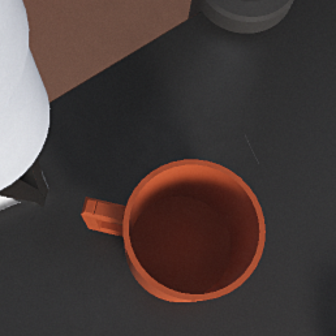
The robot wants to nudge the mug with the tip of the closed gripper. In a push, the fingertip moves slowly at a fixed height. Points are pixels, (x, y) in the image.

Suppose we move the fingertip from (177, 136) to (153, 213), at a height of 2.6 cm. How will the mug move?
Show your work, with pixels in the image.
In the image, it goes mostly down.
The center of mass is at (176, 237).
The push's line passes left of the center of mass.
Pushing down, left of the center of mass, turns it counterclockwise.
Answer: It slides, and turns counterclockwise by about 15° (seen from above).
